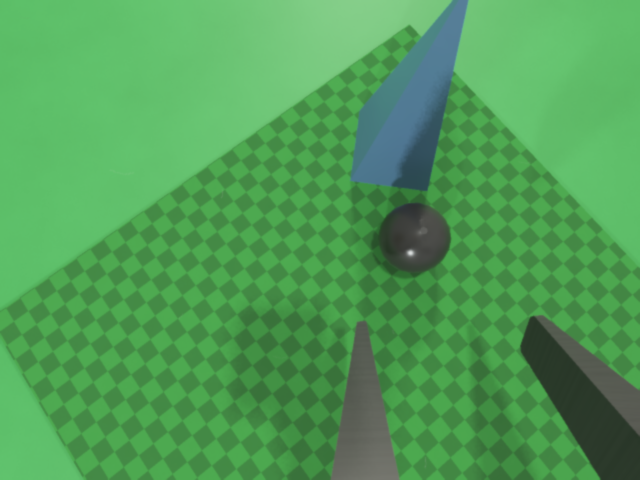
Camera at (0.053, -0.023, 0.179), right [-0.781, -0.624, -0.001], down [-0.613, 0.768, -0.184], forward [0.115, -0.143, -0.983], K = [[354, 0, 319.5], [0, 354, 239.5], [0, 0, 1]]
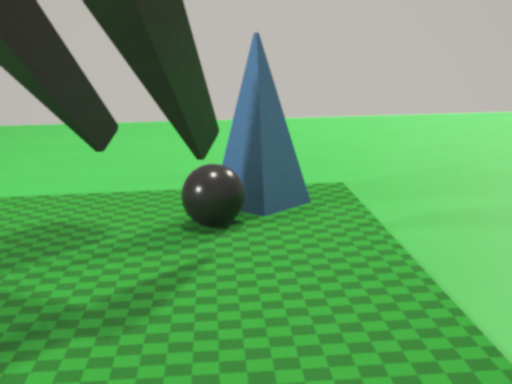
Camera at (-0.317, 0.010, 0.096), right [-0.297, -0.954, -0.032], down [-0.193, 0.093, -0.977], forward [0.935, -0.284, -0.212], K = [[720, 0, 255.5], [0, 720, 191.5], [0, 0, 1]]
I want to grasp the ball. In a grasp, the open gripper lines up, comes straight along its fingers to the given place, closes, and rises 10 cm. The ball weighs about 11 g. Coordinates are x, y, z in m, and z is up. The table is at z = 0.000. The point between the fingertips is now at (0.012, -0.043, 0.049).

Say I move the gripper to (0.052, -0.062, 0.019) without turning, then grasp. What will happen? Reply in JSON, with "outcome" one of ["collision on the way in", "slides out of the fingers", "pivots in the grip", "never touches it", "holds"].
{"outcome": "collision on the way in"}
